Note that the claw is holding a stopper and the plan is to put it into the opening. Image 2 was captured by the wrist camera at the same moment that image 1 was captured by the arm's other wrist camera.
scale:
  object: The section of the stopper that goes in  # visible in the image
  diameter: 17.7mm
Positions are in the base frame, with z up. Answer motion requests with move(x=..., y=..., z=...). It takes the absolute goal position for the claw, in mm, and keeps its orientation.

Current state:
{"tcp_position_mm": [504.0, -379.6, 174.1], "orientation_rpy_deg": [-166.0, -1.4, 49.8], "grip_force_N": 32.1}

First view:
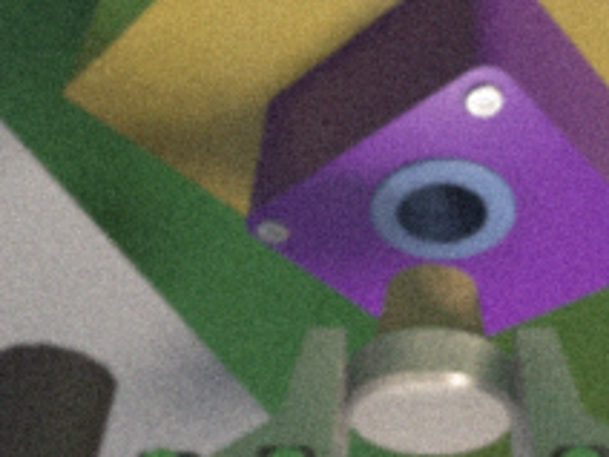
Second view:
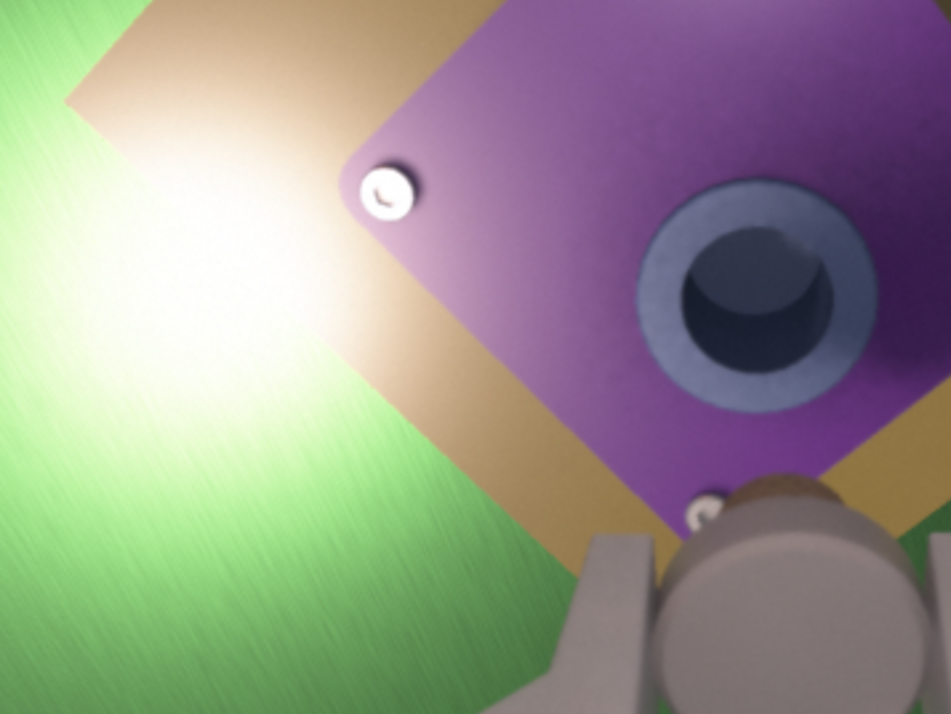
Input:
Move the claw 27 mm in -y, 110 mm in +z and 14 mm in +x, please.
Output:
move(x=518.0, y=-406.6, z=284.1)
